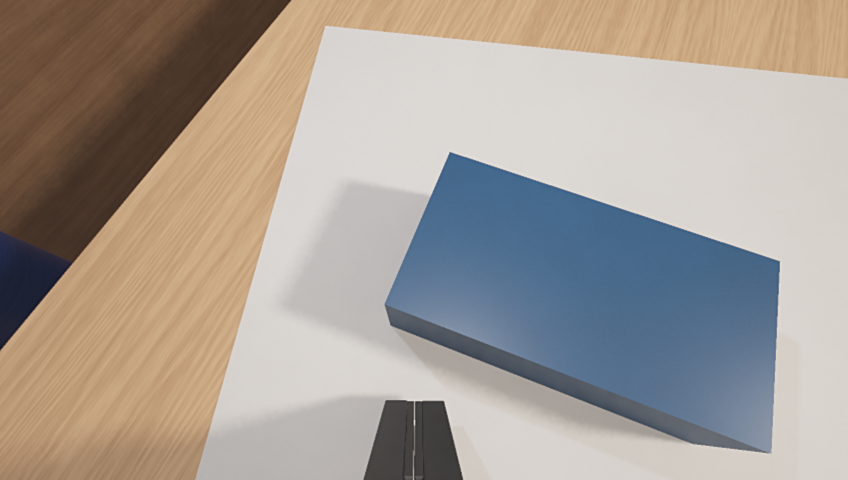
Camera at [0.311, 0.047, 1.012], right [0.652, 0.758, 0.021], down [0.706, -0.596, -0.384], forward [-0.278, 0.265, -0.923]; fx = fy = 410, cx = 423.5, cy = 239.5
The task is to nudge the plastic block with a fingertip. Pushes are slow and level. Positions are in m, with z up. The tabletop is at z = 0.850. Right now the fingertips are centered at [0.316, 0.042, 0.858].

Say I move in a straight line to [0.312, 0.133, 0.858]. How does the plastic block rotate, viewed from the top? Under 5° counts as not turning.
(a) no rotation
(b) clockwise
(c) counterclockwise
b
